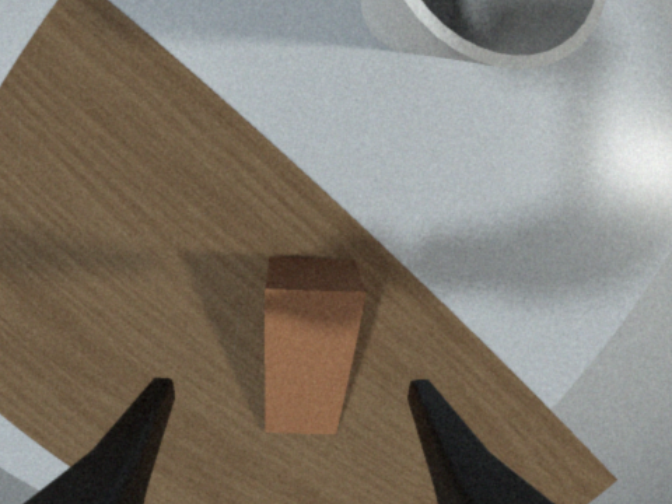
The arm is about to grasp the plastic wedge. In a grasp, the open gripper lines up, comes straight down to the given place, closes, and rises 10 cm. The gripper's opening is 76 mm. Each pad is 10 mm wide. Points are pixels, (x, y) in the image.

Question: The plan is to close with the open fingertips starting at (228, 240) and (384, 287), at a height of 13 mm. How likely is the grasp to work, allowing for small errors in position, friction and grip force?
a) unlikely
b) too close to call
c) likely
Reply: b
